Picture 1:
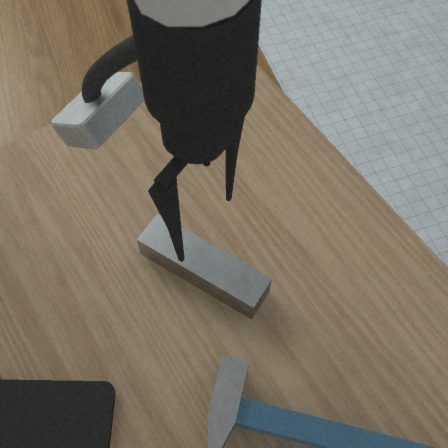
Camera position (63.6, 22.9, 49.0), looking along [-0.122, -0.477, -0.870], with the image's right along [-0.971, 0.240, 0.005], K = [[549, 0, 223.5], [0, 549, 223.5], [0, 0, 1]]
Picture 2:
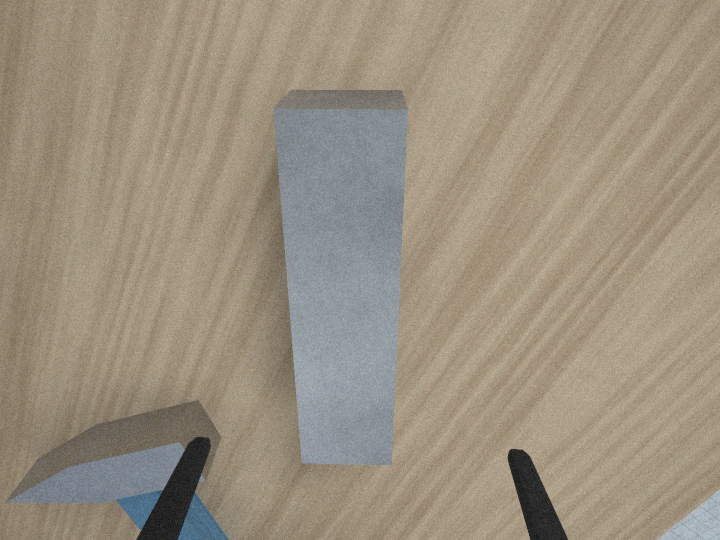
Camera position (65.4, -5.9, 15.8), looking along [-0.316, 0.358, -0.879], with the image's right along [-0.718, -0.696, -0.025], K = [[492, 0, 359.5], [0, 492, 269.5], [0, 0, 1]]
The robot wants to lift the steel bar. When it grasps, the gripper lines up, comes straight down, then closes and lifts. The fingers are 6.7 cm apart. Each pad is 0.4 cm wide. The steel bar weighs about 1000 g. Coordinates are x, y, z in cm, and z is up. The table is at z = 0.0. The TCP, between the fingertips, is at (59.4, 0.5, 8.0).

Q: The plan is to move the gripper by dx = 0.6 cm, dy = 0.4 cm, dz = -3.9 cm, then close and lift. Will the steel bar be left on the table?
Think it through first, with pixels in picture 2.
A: Open fingertips: (225, 335) and (454, 344)
Their height above the table: 4.1 cm
Way in: clear.
Between the pads: nothing. They close 1.0 cm short of it.
Answer: Yes

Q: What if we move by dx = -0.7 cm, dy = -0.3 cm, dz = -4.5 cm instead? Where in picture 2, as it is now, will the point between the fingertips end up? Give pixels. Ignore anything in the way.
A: (384, 338)

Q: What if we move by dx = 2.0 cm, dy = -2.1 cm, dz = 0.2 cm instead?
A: (358, 350)

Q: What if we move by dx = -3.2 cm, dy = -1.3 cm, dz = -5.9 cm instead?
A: (457, 339)
